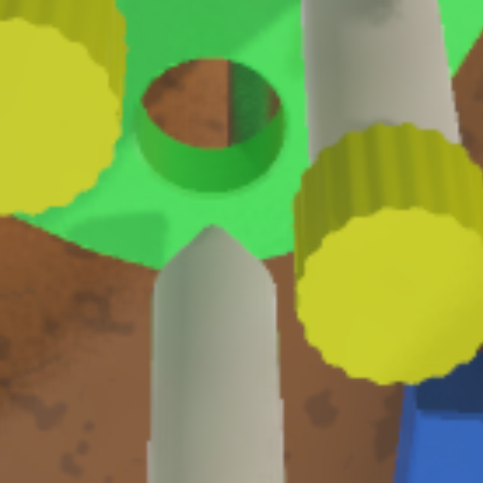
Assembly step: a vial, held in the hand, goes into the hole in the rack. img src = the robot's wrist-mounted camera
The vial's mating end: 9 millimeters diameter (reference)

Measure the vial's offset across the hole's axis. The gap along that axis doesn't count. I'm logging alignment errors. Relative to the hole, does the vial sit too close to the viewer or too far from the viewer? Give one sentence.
It sits too far from the viewer.
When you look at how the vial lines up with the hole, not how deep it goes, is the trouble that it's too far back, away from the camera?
Yes
